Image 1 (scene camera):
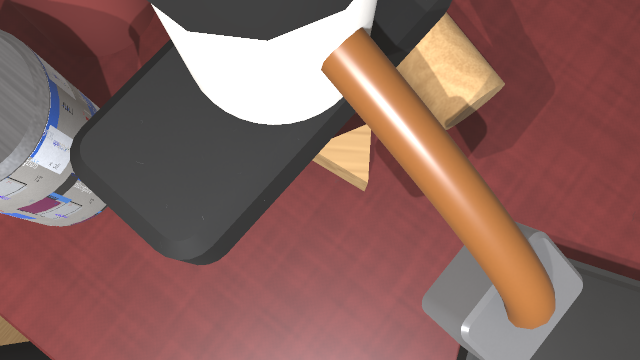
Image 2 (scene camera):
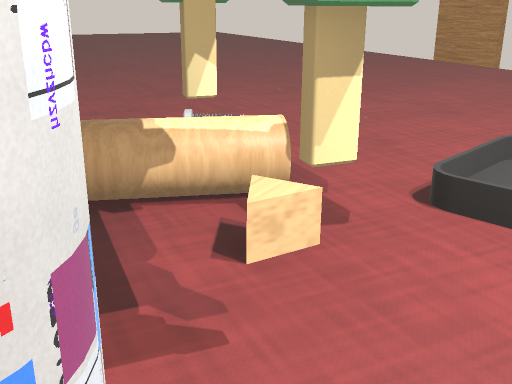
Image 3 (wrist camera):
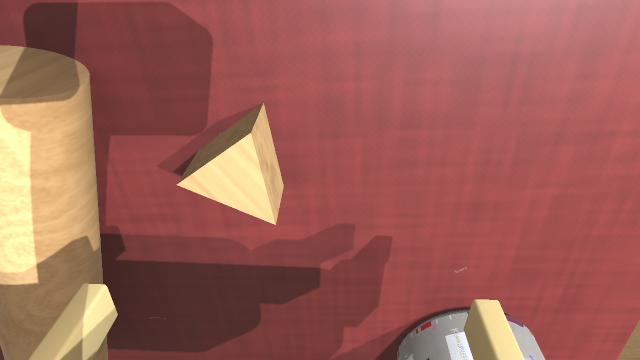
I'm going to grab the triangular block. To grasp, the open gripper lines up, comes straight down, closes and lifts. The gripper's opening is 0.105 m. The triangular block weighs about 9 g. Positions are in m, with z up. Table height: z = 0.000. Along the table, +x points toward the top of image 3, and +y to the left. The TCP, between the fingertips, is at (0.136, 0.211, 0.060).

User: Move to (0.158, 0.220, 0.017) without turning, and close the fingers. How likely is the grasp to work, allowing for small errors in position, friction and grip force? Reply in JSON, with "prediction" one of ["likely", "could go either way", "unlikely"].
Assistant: {"prediction": "likely"}

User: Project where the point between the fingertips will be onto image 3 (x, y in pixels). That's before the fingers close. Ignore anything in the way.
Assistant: (272, 169)
